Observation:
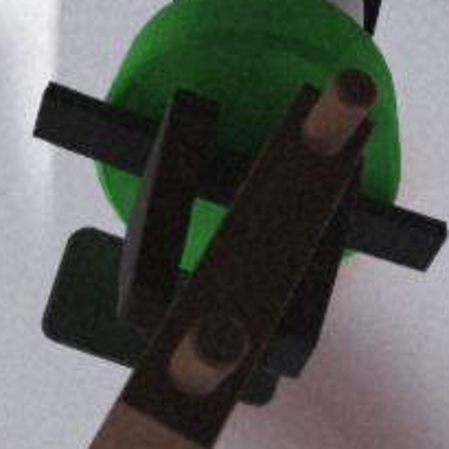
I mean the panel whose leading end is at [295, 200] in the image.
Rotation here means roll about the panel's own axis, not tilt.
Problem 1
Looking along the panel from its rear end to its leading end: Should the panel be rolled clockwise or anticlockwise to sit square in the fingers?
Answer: Clockwise
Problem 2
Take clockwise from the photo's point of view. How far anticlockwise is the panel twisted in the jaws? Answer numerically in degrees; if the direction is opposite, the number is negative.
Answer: -13
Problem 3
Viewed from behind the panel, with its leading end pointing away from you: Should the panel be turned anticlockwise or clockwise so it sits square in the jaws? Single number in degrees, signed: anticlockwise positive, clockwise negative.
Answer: -13
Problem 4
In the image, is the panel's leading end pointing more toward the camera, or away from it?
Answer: Toward
